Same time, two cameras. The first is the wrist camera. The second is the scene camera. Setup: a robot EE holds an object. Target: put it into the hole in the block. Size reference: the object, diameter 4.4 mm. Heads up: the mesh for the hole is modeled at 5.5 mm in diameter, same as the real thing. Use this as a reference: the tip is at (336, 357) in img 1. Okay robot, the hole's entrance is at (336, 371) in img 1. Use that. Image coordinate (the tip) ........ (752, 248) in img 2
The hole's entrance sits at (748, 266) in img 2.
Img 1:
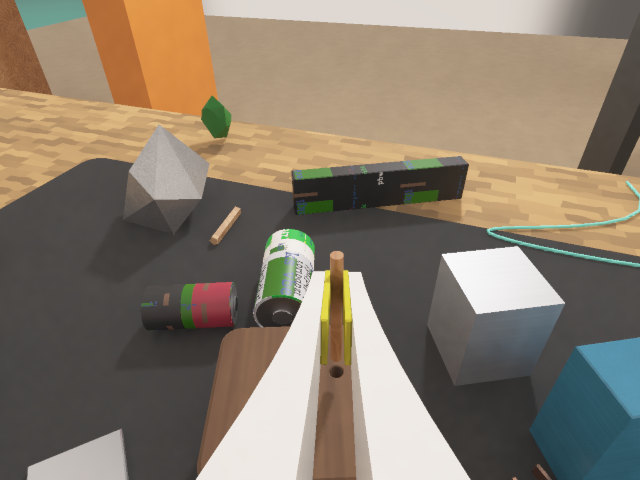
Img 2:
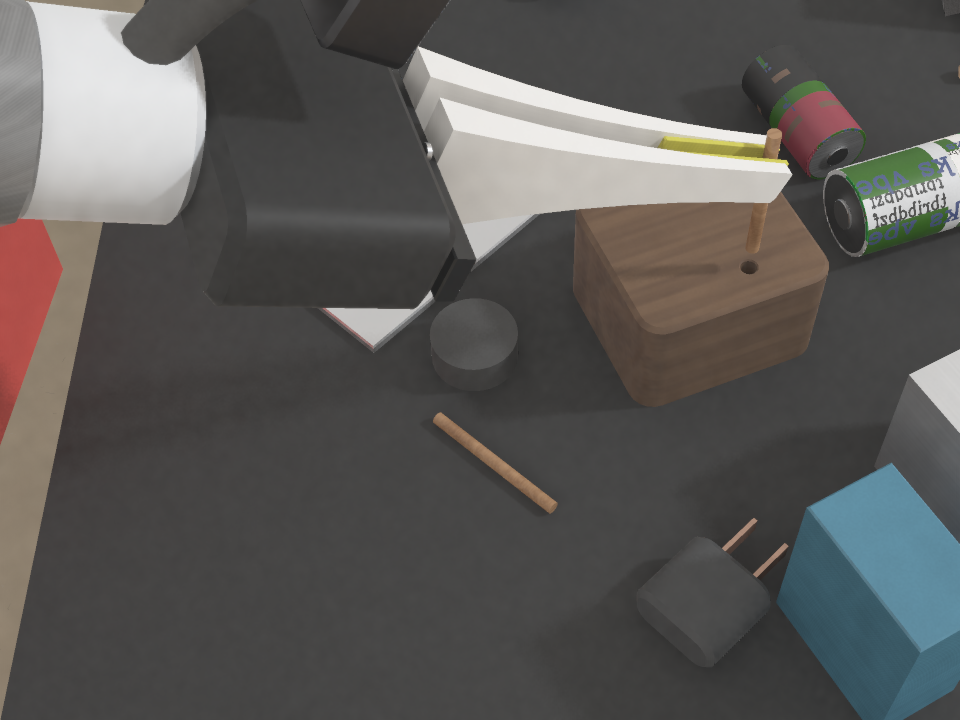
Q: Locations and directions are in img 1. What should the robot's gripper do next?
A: It's lined up and straight, so guide it straight in.
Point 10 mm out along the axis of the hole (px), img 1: (336, 356)
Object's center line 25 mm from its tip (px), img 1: (336, 314)
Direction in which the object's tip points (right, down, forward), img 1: [0.02, 0.79, 0.61]
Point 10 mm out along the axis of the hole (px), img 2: (752, 247)
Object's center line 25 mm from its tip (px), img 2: (762, 197)
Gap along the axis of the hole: 9.4 mm
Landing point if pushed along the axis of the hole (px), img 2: (748, 266)
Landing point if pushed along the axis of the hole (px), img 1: (335, 371)
